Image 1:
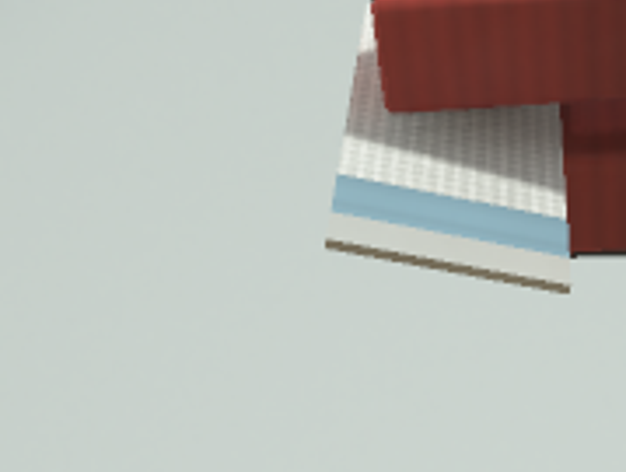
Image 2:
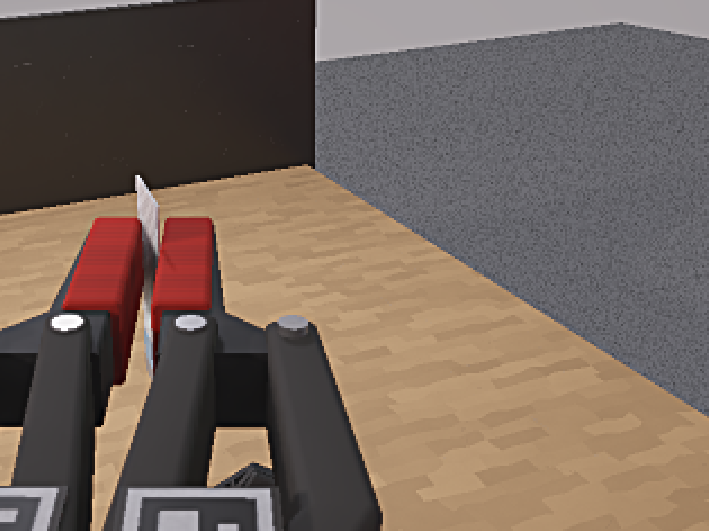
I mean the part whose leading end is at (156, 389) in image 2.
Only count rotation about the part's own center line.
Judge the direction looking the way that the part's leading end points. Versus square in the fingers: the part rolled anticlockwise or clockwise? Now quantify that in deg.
16° anticlockwise
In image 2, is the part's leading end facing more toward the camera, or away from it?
away
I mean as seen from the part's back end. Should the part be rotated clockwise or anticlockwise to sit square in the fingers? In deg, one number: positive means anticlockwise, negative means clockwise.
-16
